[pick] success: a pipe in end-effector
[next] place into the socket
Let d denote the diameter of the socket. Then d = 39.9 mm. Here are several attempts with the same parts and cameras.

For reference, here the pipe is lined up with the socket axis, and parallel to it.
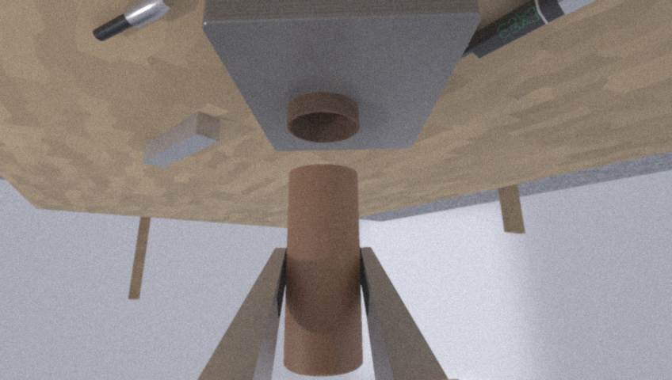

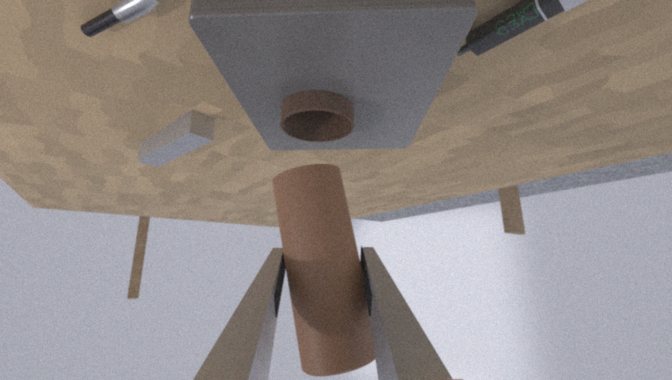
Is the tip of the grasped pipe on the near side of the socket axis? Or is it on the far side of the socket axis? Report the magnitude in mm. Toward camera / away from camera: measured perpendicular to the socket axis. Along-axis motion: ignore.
Far side, 4 mm

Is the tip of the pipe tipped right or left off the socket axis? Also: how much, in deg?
Left, 11°

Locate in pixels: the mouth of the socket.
(317, 127)

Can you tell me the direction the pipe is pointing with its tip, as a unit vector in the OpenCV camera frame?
[-0.20, -0.95, 0.24]

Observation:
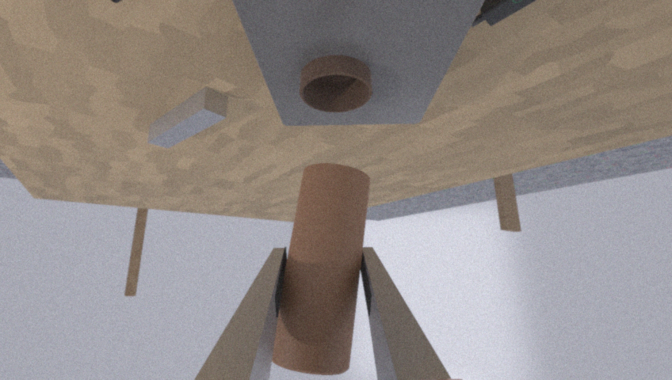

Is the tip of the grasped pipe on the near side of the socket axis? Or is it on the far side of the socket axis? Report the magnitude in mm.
Far side, 7 mm

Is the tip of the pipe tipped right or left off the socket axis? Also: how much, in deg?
Right, 9°

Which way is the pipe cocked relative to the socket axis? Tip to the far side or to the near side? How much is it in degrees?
Far side, 3°

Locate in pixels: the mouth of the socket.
(336, 95)

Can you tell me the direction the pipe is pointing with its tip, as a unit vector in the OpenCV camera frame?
[0.14, -0.94, 0.30]

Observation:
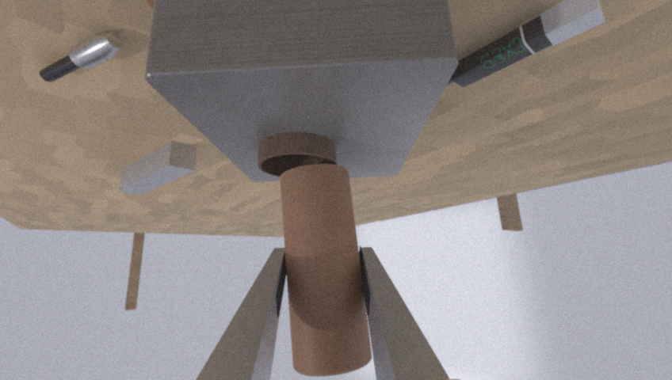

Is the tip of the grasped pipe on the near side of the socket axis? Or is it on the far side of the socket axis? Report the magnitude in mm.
Far side, 6 mm

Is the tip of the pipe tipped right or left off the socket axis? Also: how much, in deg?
Left, 4°

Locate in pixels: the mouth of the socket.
(297, 167)

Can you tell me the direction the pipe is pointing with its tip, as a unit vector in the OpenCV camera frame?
[-0.11, -0.96, 0.24]

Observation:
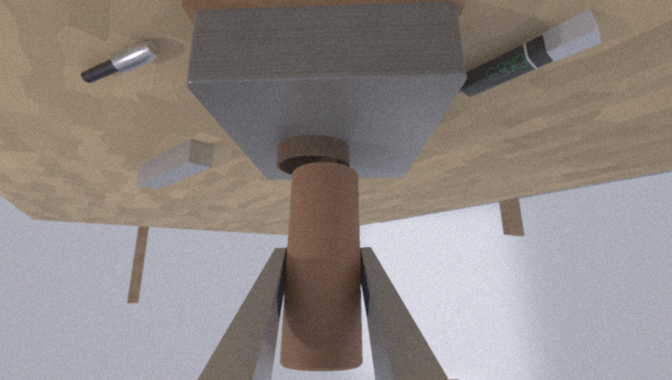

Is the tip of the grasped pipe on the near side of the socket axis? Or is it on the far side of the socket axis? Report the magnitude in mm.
0 mm

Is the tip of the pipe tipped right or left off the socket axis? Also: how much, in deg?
Right, 1°

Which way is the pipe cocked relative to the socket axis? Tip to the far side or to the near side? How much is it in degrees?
Far side, 8°

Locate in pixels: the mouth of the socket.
(313, 167)

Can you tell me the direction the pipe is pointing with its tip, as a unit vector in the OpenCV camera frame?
[0.01, -0.93, 0.38]
